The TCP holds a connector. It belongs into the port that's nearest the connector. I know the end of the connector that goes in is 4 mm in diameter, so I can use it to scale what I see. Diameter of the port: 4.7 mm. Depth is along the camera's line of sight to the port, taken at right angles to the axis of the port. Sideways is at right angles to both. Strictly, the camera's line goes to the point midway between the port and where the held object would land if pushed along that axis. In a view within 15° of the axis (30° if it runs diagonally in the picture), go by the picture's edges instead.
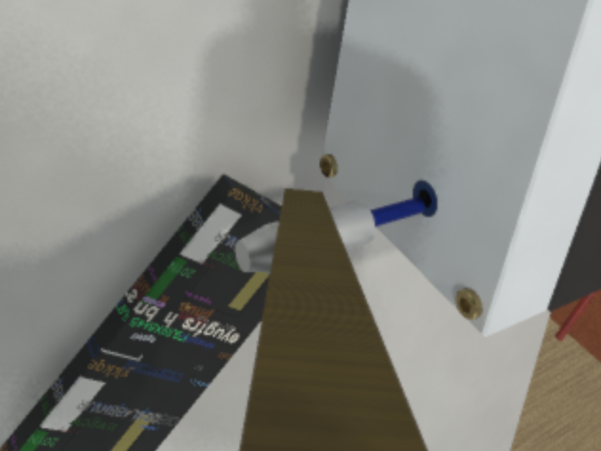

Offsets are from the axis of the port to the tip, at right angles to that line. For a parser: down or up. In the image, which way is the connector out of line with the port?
down
